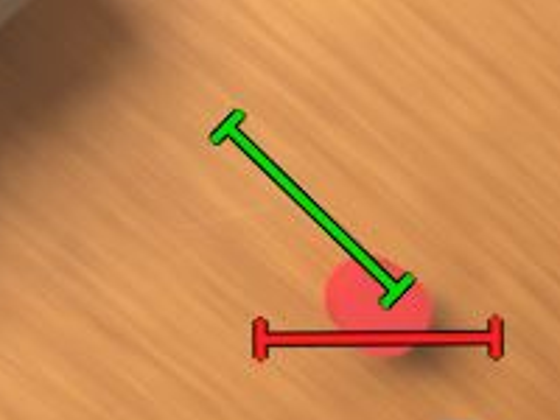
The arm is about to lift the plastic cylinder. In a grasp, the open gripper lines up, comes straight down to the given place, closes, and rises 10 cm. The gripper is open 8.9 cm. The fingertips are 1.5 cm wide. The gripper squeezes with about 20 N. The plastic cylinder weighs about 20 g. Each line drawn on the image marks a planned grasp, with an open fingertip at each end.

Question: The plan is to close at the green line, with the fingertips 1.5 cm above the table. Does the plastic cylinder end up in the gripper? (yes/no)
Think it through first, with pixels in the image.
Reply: Open fingertips: [227, 126] and [397, 291]
Way in: a finger hits the plastic cylinder at [390, 316].
Answer: no
